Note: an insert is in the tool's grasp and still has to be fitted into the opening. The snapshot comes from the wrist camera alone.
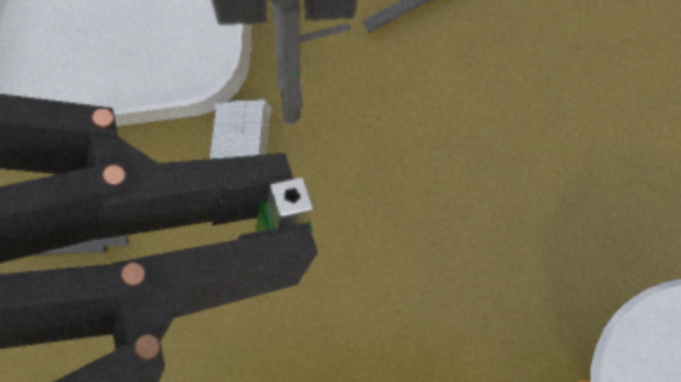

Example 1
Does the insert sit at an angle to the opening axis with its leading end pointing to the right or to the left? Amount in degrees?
Right, 7.7°
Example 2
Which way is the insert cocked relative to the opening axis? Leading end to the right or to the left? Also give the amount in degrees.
Right, 7.7°
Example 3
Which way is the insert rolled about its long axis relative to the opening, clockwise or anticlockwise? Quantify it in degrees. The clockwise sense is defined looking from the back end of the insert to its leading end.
Unclear from this view: probably between 17.0° clockwise and 11.0° anticlockwise. A closer look or another angle would help.
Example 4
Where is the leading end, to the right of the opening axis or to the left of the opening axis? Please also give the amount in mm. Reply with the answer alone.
Left, 4.5 mm
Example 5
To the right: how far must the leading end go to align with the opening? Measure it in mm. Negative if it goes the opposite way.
4.5
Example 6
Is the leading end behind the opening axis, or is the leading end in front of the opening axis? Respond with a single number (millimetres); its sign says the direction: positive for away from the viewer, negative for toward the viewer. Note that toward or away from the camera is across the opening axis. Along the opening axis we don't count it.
2.9
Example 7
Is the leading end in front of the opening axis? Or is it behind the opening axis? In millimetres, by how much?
Behind, 2.9 mm
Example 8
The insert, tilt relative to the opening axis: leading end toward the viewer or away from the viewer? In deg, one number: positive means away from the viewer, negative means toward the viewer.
4.9
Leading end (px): (291, 117)
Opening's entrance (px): (292, 195)
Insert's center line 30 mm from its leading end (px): (286, 35)
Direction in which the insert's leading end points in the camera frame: [0.04, 0.56, 0.82]
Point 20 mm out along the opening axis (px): (304, 152)
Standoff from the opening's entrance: 27.5 mm
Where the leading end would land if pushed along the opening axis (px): (276, 179)
